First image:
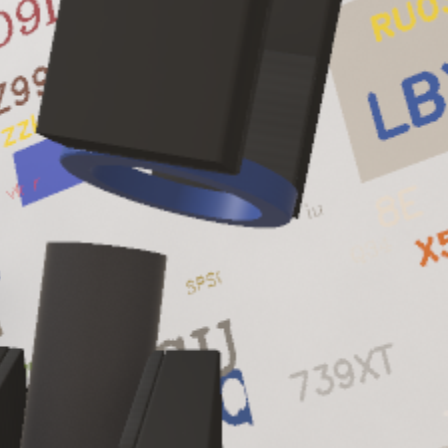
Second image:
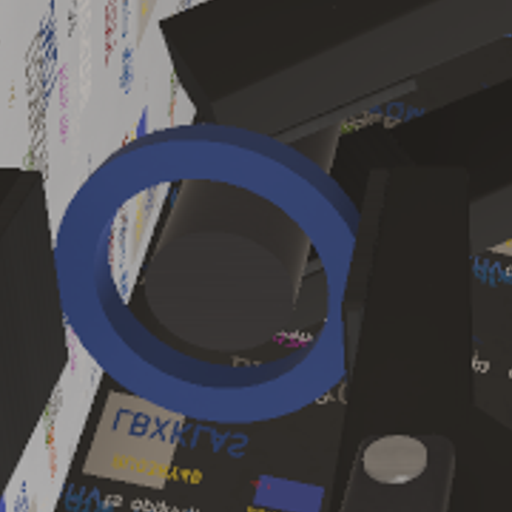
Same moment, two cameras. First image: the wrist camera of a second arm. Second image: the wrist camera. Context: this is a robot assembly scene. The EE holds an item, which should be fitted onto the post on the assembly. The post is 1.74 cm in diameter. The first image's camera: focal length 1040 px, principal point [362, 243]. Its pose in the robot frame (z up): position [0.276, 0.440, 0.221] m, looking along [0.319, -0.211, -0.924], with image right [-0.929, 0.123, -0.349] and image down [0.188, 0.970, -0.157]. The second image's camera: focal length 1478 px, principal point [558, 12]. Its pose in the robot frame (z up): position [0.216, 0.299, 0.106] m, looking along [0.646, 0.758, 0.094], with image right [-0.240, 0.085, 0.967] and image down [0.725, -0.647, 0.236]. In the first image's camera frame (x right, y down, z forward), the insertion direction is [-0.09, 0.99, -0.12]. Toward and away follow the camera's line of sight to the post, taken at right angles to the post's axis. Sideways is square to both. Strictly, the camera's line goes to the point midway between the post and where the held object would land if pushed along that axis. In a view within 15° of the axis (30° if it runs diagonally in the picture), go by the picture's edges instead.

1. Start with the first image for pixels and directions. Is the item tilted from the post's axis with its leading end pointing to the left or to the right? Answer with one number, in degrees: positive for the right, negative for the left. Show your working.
Leading end at [176, 194]
10 mm back along its center line: [193, 129]
If it were straight, that would be at [184, 126]
The difference has a component of 10.0 px to the right
At about 6.98 px/mm, that's 10.0 / 6.98 = 1.4 mm
Its back end leans asin(1.4 / 10) = 8° that way, so its leading end points to the left
So: -8
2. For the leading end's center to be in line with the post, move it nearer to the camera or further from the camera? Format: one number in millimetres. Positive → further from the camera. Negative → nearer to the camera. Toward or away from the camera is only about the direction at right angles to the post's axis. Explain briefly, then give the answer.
The first image: leading end at [176, 194], post at [107, 250]
The second image: leading end at [223, 266], post at [219, 292]
Let g be the gap along the axis, d the offset away from the first image's camera, and s the offset to the right in the first image
s ≈ 8.8 mm
In the first image it looks 9.2 mm out along the axis: 1.0 g - 0.08 d = 9.2
In the second image it looks -0.6 mm across the axis (right is positive): -0.77 d - 0.63 s = -0.6
Solving: g = 8.7 mm, d = -6.4 mm
So: 6.4
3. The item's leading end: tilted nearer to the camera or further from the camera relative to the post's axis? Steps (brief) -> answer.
Leading end at [176, 194]
10 mm back along its center line: [193, 129]
If it were straight, that would be at [184, 126]
The difference has a component of 0.5 px further from the camera
At about 1.44 px/mm, that's 0.5 / 1.44 = 0.3 mm
Its back end leans asin(0.3 / 10) = 2° that way, so its leading end points nearer to the camera
So: nearer
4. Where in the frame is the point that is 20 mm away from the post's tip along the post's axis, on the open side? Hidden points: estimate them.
[123, 118]
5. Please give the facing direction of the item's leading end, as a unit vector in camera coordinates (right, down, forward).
[-0.22, 0.96, -0.18]
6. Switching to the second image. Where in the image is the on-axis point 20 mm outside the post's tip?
[178, 414]
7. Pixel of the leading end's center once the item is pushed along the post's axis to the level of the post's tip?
[239, 219]
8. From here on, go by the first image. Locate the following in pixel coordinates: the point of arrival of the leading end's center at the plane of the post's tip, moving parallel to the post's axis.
[169, 253]
